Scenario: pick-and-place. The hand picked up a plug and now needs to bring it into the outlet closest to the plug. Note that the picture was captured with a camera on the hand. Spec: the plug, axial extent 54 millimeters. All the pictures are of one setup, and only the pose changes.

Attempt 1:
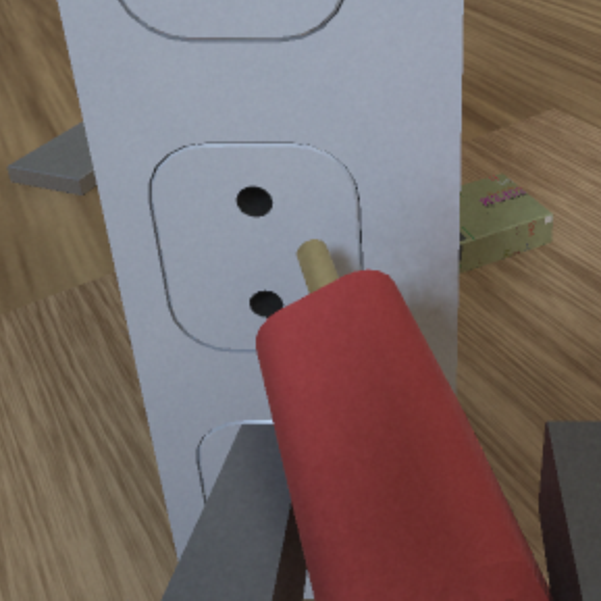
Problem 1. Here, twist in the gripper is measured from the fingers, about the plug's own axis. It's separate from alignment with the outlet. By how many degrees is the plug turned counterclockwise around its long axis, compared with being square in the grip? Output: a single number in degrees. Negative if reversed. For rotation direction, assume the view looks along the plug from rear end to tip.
19
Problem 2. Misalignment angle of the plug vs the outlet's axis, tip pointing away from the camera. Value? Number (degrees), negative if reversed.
-1
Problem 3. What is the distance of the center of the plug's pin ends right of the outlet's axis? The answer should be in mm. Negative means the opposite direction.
12.2
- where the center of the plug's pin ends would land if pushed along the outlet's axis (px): [340, 266]

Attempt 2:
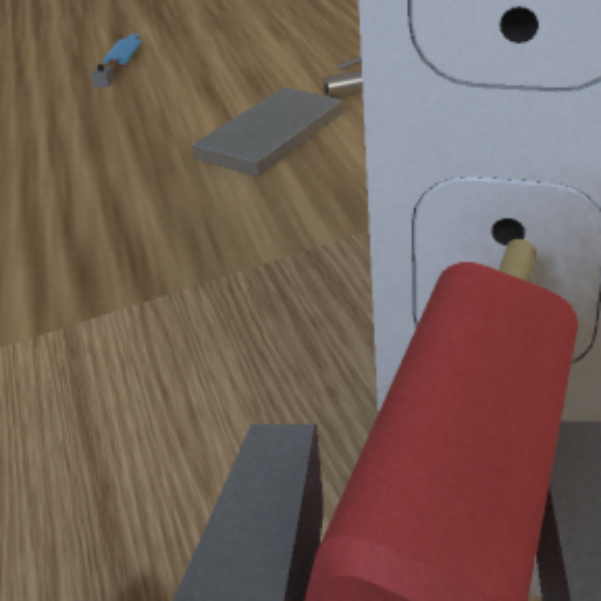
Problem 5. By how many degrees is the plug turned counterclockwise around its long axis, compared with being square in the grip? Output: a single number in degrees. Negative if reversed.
-13
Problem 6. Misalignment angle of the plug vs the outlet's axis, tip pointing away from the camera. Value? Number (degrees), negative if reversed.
-2
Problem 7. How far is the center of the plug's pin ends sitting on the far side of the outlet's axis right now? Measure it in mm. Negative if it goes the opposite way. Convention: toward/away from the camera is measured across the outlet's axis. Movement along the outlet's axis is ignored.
-5.0
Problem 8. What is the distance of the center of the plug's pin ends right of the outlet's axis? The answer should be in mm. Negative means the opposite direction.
0.0
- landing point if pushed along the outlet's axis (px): [507, 255]

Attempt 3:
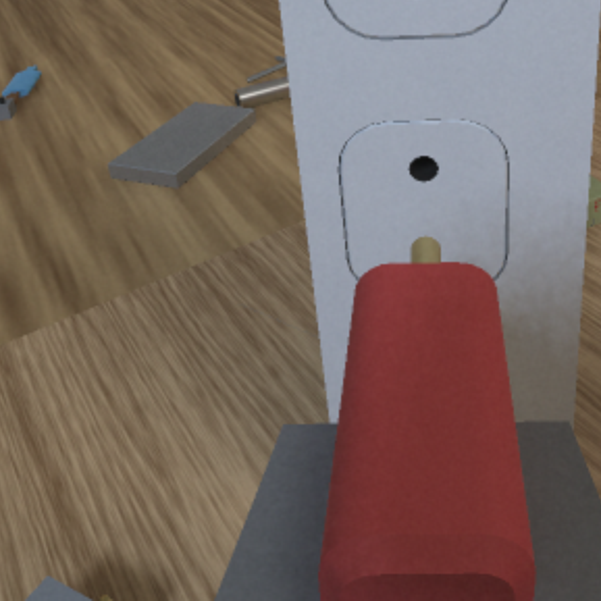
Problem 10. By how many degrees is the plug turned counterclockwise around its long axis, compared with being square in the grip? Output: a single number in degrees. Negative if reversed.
0
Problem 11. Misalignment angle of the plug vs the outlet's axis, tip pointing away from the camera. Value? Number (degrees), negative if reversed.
0
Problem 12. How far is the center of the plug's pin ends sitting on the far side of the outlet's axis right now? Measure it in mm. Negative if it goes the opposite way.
-2.7
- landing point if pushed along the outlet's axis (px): [425, 200]

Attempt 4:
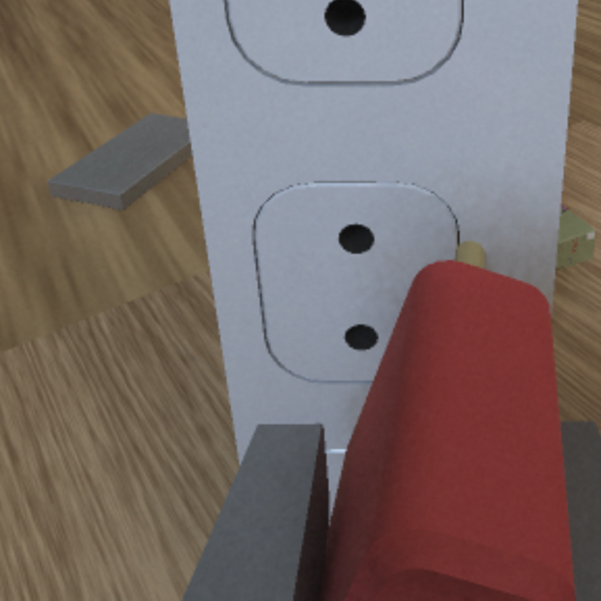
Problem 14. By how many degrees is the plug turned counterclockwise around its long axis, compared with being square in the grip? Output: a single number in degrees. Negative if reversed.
-18
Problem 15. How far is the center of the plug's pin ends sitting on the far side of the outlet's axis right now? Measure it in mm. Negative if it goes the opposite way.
-0.9
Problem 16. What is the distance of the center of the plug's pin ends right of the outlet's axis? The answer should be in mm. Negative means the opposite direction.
14.0
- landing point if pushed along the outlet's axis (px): [449, 287]

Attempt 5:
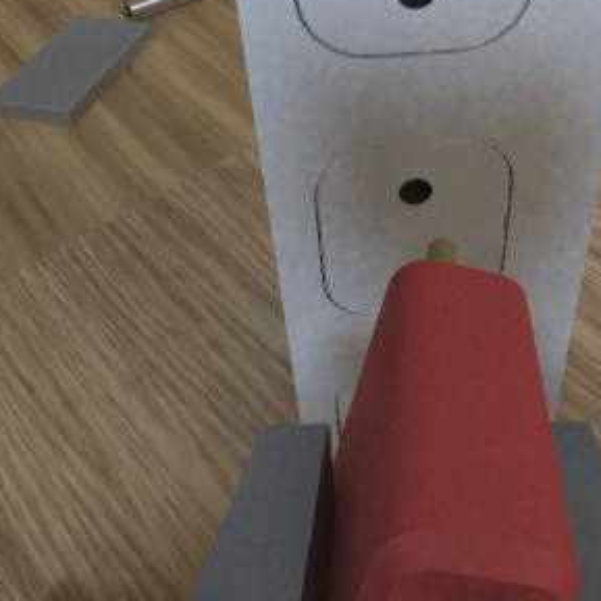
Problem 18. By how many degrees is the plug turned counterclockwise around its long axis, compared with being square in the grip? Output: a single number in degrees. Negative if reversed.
-15
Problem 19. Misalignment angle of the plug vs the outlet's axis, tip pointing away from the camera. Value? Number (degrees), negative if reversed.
12
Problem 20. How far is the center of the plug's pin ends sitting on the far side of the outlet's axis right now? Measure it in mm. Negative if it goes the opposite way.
1.9
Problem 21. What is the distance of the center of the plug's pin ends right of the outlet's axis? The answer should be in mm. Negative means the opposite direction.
-0.4
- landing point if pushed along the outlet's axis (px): [414, 243]

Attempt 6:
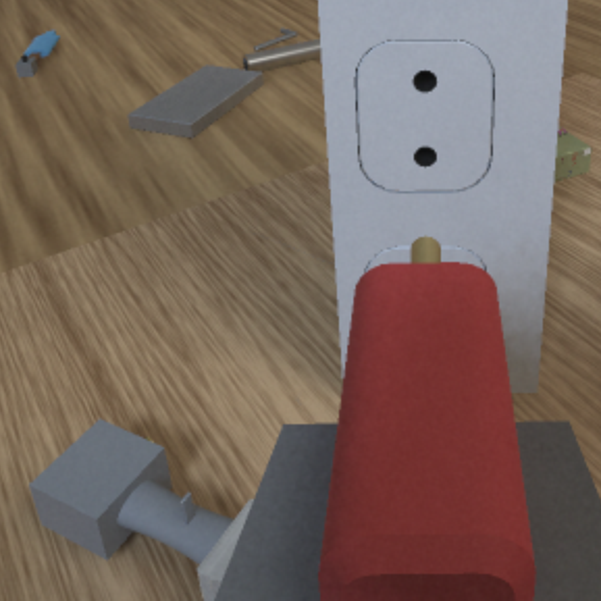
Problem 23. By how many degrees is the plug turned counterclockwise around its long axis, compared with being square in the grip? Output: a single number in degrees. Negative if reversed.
0
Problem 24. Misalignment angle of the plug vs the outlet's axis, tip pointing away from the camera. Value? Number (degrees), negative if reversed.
0
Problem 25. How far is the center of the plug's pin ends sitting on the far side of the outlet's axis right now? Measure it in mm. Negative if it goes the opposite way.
0.0
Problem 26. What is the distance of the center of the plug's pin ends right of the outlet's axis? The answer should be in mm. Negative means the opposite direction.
0.0
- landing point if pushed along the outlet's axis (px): [425, 119]

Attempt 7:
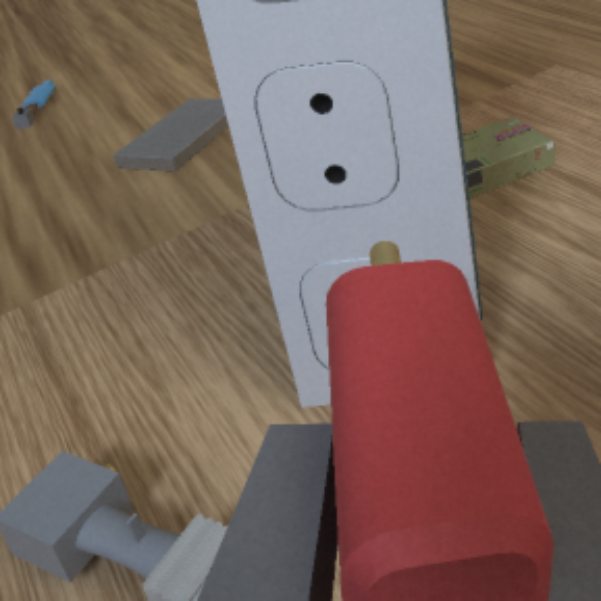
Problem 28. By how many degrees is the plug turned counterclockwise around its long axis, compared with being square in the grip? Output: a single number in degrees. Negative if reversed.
0
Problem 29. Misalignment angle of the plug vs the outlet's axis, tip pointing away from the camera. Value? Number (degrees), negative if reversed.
3
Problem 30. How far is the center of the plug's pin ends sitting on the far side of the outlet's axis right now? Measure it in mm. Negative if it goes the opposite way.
-9.7
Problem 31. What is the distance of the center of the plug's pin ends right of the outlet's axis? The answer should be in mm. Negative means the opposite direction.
15.3
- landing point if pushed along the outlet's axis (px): [399, 113]

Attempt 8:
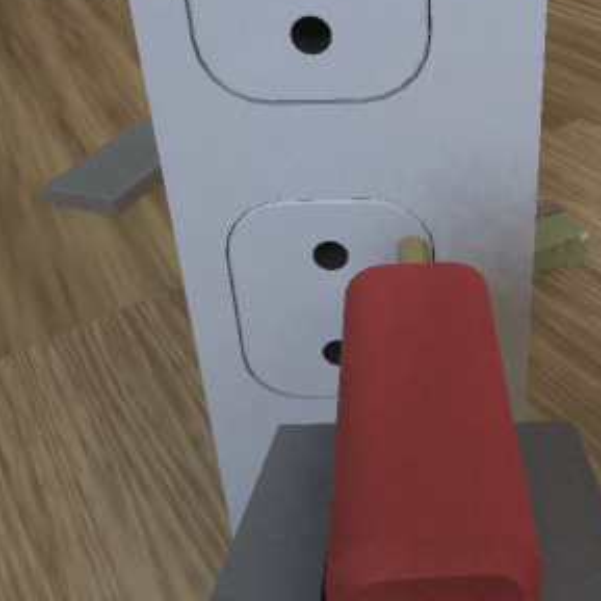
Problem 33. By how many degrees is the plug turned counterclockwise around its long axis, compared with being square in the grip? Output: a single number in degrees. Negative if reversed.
0
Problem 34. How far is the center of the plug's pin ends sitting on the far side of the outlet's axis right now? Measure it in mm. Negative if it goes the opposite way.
-3.8
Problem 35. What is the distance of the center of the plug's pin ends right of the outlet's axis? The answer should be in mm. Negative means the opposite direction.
11.7
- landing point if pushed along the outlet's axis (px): [412, 292]
